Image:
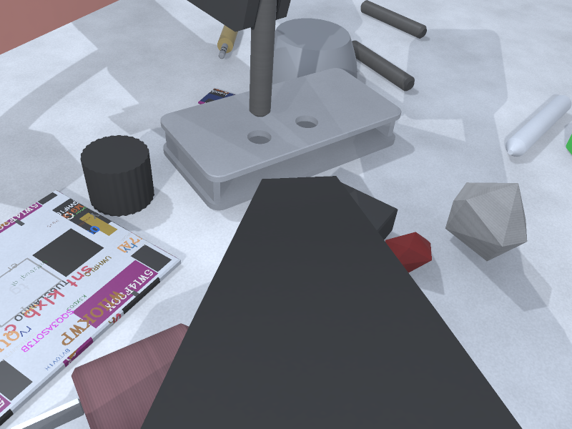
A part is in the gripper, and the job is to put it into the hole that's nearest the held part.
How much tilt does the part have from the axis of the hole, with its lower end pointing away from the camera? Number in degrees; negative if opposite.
0

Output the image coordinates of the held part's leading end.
(259, 113)

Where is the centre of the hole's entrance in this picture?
(259, 136)

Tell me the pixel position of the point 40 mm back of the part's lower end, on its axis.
(263, 16)

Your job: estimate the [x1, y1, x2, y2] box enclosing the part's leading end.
[252, 109, 266, 117]

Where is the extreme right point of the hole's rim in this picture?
(271, 137)

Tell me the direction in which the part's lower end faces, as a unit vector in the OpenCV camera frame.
[-0.07, 0.74, 0.67]

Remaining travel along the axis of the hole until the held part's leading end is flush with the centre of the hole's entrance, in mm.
11.4 mm

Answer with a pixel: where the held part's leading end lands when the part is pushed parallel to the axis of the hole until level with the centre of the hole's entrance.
(258, 136)
